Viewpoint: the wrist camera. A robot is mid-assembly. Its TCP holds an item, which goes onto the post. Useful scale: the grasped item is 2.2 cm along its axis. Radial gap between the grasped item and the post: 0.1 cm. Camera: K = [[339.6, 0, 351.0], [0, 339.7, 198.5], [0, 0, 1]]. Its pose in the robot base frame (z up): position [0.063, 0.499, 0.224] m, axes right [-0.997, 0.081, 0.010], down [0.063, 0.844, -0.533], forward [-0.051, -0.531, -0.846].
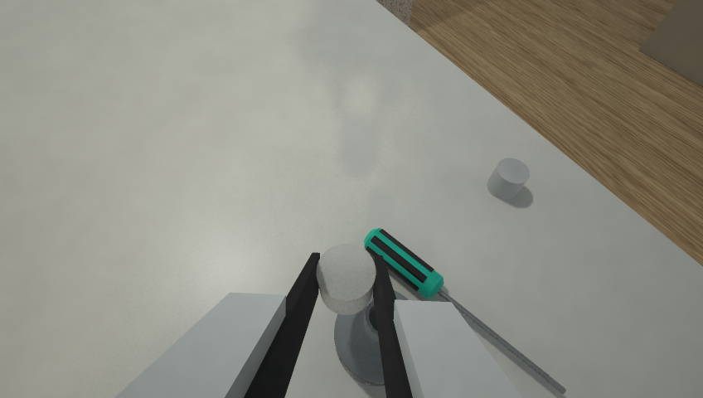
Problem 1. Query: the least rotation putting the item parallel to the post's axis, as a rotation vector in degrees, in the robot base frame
[0, 0, 0]
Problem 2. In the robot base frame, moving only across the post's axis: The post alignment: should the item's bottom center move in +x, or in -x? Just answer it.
-x
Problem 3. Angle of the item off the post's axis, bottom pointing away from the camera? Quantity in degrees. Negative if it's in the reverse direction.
0
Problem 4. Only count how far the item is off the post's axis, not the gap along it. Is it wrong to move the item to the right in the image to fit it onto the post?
No
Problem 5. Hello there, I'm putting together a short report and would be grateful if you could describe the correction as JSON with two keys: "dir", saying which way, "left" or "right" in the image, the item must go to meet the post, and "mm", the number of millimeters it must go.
{"dir": "right", "mm": 19.6}
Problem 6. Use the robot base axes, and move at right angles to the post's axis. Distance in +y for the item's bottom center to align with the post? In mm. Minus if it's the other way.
11.4
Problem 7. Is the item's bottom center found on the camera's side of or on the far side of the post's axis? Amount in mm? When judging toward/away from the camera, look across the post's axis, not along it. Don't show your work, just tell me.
6.5 mm to the far side
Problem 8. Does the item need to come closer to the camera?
Yes.
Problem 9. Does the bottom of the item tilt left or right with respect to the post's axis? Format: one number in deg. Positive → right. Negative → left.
0
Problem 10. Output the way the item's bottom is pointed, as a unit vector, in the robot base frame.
[0.00, 0.00, -1.00]
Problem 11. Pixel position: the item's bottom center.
(346,288)
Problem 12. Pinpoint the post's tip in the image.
(385,316)
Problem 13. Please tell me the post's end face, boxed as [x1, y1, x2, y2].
[365, 296, 404, 337]
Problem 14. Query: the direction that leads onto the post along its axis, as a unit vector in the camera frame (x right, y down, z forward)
[-0.01, 0.53, 0.85]
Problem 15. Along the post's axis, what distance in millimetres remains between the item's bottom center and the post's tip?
Hard to tell from nearly end-on: roughly 4 to 22 mm. A side view would help.
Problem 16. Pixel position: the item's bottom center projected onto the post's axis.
(387,311)
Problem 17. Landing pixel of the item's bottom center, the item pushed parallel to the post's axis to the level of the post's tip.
(346,294)
